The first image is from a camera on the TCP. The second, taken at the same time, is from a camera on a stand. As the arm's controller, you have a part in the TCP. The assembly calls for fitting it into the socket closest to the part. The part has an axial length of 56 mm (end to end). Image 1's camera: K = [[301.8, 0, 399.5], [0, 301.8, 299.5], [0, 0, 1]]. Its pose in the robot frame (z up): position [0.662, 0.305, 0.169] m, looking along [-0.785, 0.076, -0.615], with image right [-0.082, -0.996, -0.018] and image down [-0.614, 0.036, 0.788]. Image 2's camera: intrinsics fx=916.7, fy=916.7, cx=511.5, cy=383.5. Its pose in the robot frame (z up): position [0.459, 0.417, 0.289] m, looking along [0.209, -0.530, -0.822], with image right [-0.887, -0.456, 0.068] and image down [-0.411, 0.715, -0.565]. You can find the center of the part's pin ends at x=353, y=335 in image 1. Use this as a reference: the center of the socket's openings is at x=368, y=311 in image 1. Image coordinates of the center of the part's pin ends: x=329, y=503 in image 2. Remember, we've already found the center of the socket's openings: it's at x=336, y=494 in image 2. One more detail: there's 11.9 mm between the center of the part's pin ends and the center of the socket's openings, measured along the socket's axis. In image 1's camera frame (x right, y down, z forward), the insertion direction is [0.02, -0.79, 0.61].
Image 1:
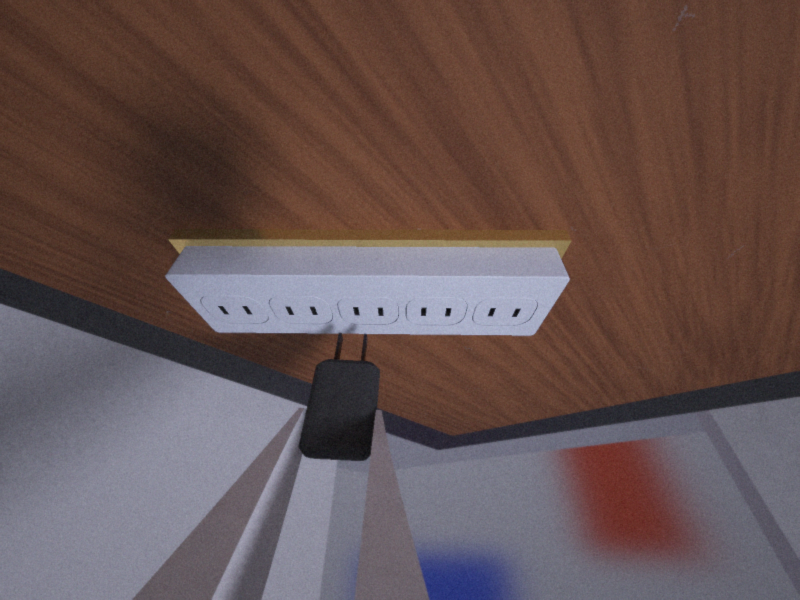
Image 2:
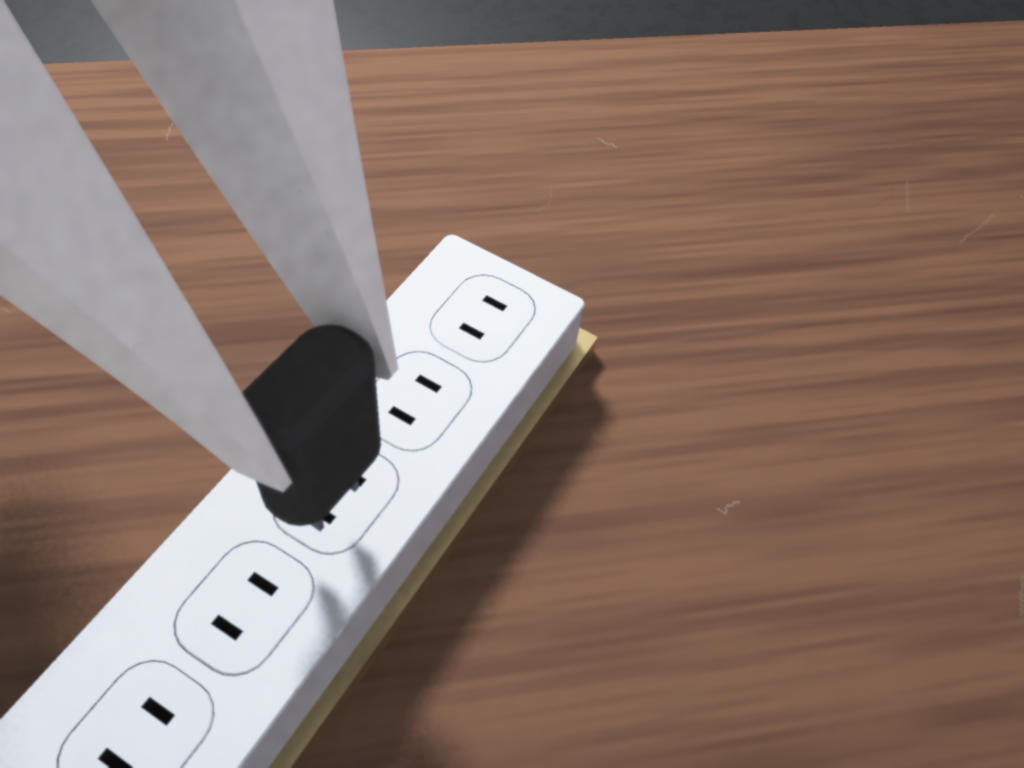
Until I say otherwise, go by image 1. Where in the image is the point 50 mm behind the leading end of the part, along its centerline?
x=337, y=441
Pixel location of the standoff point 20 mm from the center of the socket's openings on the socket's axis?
x=365, y=345
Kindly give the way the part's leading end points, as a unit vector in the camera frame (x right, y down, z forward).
[0.04, -0.80, 0.59]
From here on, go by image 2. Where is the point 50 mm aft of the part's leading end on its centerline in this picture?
x=307, y=392
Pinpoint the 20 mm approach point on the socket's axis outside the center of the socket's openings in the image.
x=329, y=455
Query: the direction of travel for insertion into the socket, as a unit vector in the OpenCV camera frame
[-0.07, 0.57, 0.82]
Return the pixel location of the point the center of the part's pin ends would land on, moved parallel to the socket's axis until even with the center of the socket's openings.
x=334, y=525
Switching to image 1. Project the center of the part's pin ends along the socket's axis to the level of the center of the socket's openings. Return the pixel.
x=356, y=316
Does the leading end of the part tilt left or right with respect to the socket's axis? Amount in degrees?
right, 0.9 deg
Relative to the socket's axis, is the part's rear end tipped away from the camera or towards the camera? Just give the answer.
away
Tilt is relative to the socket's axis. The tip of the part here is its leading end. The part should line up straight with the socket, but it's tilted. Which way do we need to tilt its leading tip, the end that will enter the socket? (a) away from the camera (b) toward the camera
a
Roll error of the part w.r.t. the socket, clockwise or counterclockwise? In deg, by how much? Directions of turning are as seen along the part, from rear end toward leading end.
clockwise, 2.5 deg
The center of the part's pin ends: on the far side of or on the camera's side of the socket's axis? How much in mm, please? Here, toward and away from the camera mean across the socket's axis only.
far side, 5.9 mm
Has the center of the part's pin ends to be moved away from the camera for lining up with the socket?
no
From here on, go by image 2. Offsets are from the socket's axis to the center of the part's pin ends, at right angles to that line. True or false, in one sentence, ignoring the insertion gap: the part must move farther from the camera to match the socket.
True, it must move farther from the camera.
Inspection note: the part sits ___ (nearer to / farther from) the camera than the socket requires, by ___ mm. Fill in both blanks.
Nearer to, 8.3 mm
